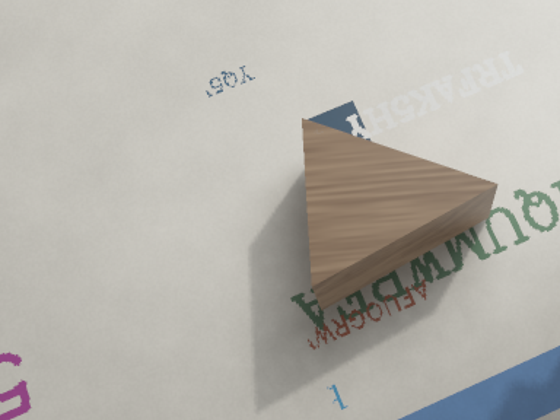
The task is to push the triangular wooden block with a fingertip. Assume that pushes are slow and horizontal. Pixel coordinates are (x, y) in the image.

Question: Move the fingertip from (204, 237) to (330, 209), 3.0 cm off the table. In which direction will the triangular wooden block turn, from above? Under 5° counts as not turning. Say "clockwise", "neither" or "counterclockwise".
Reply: neither
